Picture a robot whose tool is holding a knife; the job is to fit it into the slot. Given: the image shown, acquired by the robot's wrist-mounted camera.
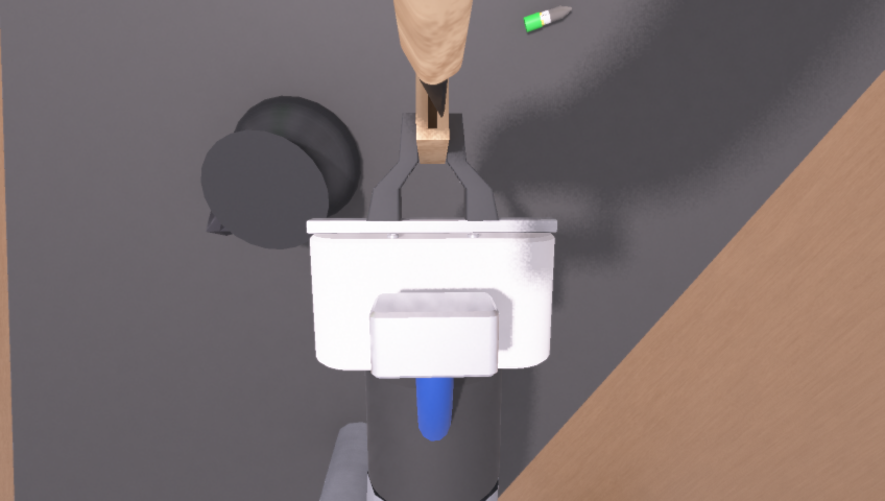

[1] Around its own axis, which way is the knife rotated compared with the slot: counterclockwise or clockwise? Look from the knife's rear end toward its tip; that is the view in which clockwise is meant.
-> Counterclockwise
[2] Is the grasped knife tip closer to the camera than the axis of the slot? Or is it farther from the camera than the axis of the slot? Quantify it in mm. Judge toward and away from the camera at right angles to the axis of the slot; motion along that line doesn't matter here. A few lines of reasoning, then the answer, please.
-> Tip at (431, 98), slot at (432, 104)
Gap along the axis ≈ 4.3 mm
Pushed straight in, it lands at (431, 102)
Its miss has a component of 1.9 px farther from the camera
Scale that way ≈ 2.69 px/mm
Offset = 1.9 / 2.69 = 0.7 mm
Answer: Farther, 0.7 mm
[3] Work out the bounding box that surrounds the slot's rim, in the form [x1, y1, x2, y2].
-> [427, 80, 437, 127]
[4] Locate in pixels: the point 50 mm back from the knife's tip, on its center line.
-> (431, 37)
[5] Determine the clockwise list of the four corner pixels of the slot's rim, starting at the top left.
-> (427, 80), (437, 80), (437, 127), (427, 127)
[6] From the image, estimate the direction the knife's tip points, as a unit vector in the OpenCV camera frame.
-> [-0.02, -0.02, 1.00]
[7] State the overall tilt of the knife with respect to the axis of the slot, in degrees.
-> 0°
